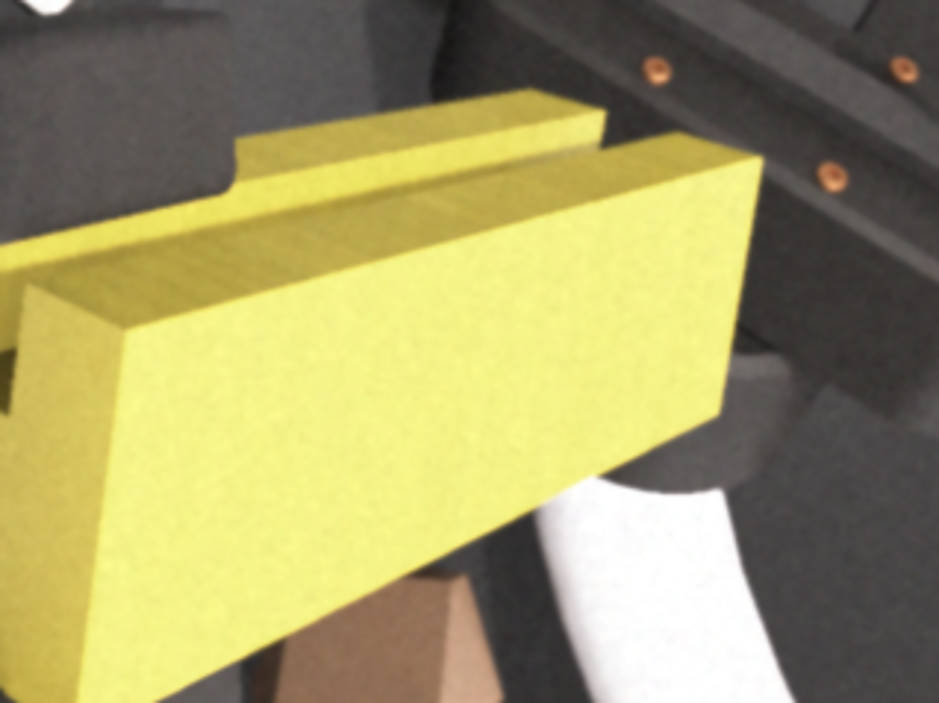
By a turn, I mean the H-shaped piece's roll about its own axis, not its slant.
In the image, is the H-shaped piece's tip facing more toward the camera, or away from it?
Away
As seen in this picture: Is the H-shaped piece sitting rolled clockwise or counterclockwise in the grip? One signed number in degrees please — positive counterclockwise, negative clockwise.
-10
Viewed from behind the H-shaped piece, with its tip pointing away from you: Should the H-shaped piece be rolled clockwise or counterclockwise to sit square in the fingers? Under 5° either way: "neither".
Counterclockwise
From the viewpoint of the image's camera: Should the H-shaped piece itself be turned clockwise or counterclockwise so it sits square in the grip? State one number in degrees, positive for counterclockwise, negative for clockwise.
10
